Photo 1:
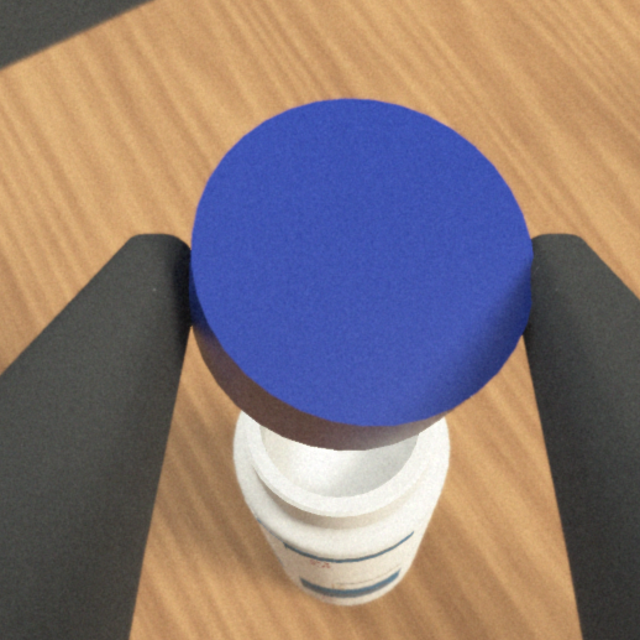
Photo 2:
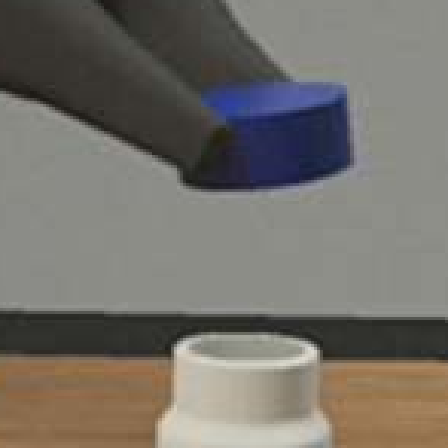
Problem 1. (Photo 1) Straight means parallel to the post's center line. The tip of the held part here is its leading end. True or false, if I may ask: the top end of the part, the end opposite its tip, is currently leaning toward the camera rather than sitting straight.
True

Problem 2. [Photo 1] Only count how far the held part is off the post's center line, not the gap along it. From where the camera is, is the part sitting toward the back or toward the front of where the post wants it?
back

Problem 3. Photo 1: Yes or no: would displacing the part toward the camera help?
Yes

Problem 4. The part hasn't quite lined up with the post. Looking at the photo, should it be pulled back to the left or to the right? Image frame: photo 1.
It should be pulled back to the left.

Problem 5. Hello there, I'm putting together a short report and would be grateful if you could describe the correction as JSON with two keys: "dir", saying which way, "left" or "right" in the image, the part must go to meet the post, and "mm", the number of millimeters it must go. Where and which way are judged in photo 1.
{"dir": "left", "mm": 1.1}

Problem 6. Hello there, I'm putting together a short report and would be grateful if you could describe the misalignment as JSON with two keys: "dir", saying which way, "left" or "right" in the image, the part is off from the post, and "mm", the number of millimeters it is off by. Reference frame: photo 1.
{"dir": "right", "mm": 1.1}

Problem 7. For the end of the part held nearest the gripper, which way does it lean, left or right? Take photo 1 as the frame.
right

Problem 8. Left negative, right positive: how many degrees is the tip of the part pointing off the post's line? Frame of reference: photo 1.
-10°

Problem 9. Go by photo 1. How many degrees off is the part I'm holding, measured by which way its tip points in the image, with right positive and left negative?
-10°
